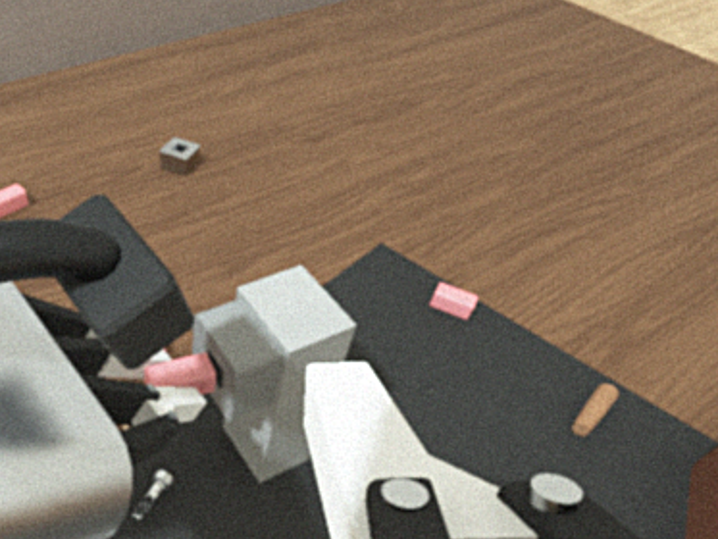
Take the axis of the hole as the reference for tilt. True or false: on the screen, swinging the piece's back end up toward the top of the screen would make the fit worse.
True
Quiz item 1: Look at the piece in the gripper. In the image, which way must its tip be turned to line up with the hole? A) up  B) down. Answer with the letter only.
A
